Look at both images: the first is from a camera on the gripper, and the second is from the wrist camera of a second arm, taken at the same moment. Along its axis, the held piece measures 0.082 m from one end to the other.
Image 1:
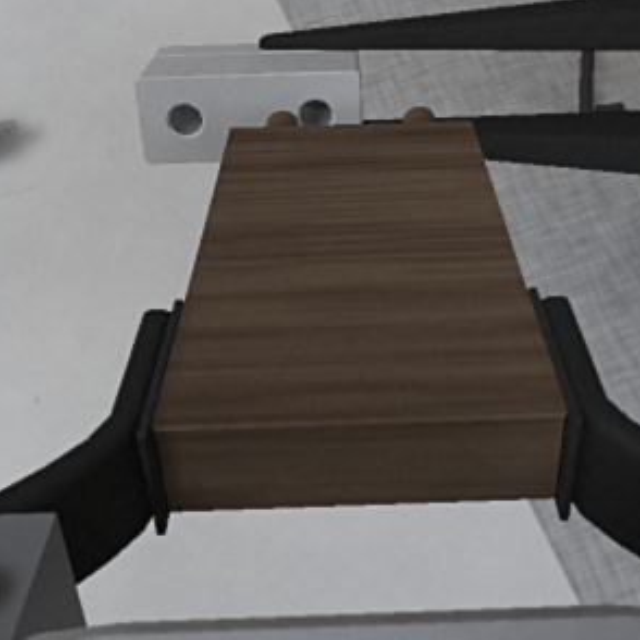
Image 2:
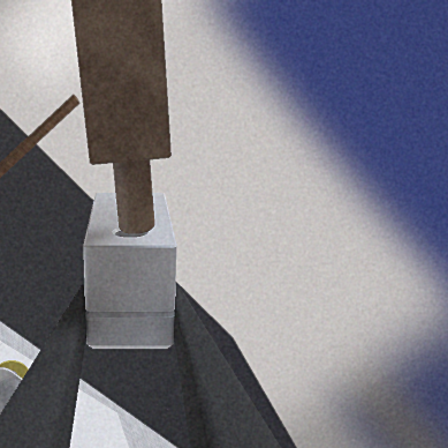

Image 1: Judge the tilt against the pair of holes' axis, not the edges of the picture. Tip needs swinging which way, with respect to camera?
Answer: Away from the camera.
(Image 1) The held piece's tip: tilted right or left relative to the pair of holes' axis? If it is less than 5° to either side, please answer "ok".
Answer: ok
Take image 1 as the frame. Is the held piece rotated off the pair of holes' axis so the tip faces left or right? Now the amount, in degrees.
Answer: 0°
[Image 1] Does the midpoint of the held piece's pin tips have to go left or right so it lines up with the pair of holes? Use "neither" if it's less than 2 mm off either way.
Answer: Left
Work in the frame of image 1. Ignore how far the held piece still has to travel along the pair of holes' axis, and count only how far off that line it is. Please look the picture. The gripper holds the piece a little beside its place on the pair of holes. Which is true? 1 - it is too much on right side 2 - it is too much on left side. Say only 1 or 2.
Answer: 1
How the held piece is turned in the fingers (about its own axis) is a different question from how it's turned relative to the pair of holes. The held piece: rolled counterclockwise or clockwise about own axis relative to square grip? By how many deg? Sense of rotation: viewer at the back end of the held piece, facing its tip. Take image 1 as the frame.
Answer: 0°
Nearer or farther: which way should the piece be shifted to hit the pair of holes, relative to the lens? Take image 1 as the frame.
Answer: Farther
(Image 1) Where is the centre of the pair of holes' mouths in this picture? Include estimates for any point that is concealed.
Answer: (250, 118)
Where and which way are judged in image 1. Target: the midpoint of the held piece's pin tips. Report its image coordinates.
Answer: (350, 121)
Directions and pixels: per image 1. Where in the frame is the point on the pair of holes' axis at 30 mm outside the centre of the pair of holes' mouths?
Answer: (233, 183)
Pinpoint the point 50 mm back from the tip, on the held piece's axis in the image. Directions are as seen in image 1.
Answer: (355, 280)
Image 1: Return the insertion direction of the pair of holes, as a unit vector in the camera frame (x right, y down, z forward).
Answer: [-0.03, -0.36, 0.93]
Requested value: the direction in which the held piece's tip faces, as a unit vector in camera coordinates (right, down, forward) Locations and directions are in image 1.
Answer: [-0.02, -0.44, 0.90]
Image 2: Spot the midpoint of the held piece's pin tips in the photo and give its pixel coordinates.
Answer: (136, 210)
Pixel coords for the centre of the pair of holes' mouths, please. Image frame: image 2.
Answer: (130, 215)
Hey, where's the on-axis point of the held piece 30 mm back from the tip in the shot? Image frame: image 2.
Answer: (122, 49)
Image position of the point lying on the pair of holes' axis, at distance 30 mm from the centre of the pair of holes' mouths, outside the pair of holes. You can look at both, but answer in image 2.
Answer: (130, 81)
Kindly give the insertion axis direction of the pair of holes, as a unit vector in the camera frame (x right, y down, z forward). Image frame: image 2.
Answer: [0.00, 0.93, 0.37]
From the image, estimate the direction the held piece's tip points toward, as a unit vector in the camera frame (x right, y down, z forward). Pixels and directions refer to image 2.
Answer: [0.09, 0.93, 0.36]
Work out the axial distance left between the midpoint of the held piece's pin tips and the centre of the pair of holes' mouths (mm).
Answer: 7 mm
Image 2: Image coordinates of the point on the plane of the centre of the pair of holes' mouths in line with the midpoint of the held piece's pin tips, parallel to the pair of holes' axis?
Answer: (136, 242)
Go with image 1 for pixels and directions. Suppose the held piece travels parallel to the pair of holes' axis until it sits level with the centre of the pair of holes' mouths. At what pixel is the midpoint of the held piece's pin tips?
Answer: (350, 109)
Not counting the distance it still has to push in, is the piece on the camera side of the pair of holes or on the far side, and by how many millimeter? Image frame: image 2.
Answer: On the camera side, 20 mm.
